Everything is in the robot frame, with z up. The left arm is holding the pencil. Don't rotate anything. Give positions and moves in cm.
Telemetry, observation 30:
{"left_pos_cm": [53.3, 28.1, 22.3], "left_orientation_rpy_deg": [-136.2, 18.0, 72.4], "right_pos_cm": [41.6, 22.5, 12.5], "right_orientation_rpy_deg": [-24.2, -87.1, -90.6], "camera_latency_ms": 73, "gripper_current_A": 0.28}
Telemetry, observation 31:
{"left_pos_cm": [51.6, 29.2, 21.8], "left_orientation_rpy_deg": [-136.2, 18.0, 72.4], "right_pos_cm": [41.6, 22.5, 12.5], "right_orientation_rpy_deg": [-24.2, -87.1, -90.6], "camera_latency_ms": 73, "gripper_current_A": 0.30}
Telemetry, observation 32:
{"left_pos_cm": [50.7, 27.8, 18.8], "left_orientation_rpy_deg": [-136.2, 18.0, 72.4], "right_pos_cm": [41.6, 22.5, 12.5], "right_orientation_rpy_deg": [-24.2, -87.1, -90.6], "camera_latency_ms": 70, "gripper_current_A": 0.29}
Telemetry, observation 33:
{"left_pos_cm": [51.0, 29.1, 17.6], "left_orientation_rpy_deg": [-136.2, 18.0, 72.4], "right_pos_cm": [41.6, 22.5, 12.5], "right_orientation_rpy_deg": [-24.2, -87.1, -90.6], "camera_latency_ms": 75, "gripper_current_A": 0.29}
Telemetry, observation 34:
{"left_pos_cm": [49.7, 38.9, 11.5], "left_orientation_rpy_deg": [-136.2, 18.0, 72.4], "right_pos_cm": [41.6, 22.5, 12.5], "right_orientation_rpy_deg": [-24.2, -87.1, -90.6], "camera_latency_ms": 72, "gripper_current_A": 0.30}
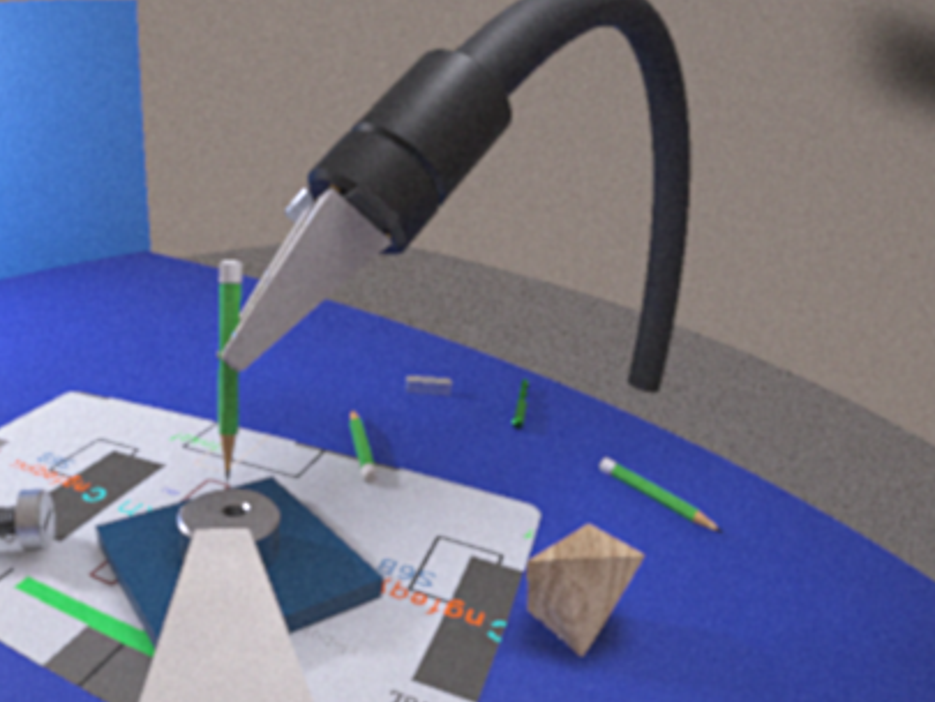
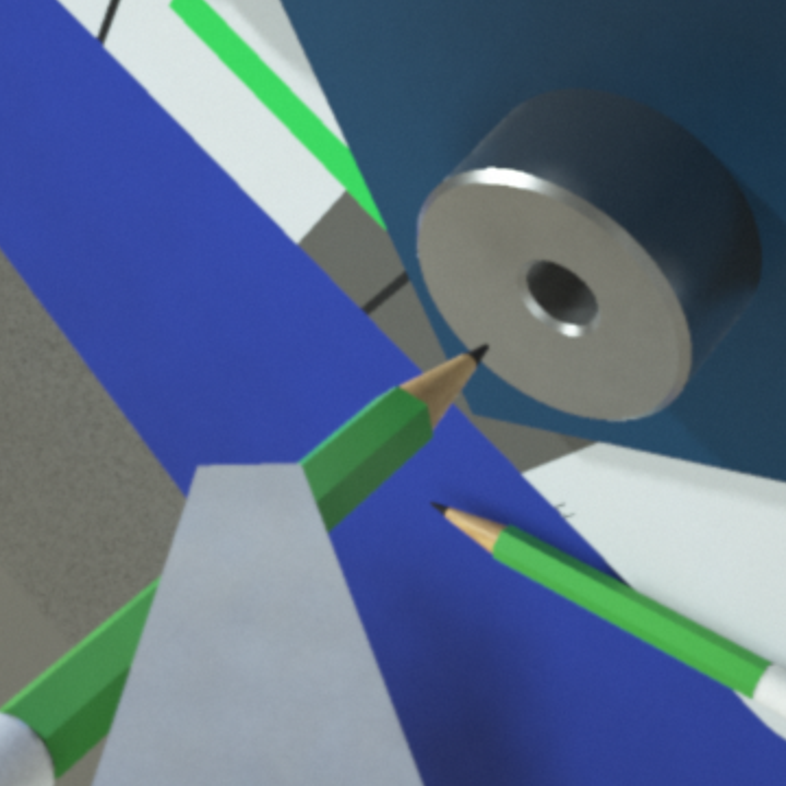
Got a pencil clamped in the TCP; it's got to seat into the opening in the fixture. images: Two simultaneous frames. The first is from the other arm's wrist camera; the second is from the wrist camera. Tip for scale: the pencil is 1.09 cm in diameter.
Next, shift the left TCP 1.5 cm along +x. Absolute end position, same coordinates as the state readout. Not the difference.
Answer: [51.2, 38.9, 11.5]
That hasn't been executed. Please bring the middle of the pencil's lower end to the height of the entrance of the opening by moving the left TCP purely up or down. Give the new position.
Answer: [49.7, 38.9, 9.8]
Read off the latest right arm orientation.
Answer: [-24.2, -87.1, -90.6]
